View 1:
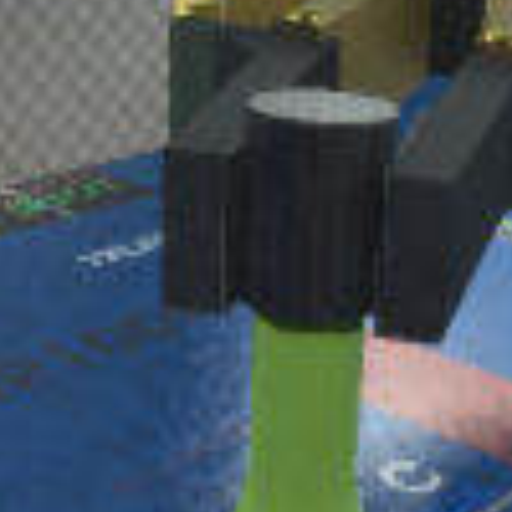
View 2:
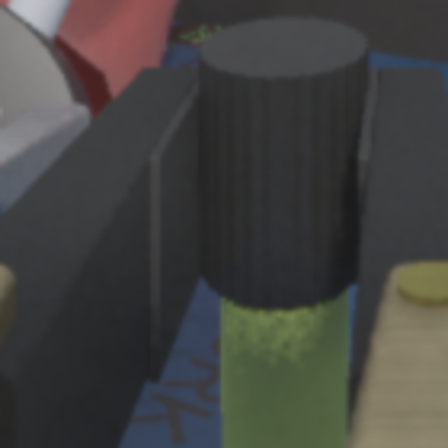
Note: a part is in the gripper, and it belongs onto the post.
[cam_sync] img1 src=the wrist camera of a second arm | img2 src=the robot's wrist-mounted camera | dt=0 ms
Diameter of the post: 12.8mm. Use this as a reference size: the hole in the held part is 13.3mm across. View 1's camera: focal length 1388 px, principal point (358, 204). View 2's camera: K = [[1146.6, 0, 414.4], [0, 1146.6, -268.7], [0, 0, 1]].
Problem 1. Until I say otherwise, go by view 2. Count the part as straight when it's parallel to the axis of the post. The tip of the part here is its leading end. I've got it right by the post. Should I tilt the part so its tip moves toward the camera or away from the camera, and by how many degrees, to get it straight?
Tip toward the camera, 3°

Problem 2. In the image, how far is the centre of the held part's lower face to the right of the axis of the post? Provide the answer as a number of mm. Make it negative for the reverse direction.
0.0

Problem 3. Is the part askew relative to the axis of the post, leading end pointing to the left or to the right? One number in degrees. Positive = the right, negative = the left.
0

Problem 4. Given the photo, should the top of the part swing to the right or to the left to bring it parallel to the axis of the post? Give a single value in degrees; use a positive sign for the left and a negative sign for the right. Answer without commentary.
0
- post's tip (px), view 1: (310, 313)
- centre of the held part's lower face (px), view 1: (311, 297)
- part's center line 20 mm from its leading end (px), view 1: (322, 125)
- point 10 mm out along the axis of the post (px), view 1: (315, 230)
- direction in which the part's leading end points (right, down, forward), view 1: [-0.07, 0.96, 0.27]
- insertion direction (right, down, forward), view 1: [-0.06, 0.95, 0.31]
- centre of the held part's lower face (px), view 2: (285, 260)
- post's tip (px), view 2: (285, 279)
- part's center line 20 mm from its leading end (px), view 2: (284, 67)
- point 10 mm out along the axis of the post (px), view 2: (285, 181)
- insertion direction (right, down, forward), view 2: [0.00, 1.00, 0.04]
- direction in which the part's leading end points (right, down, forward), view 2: [0.00, 1.00, 0.08]
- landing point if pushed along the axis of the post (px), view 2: (285, 279)
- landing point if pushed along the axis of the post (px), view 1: (310, 313)
